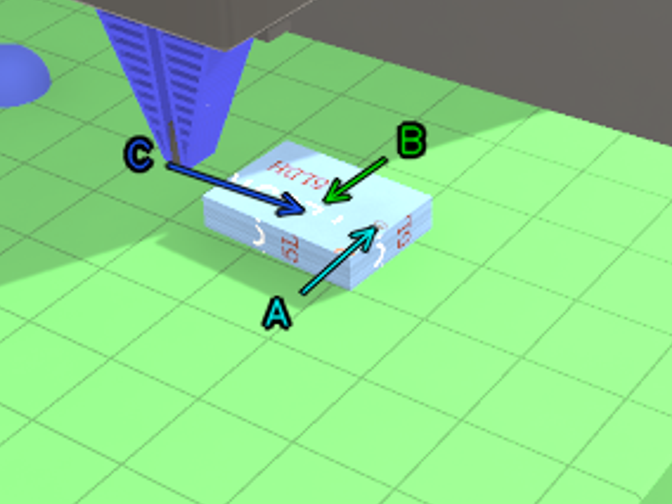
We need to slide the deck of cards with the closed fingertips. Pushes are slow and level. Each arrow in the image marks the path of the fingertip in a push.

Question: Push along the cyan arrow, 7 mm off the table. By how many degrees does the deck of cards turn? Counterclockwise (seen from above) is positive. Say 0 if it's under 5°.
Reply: 36
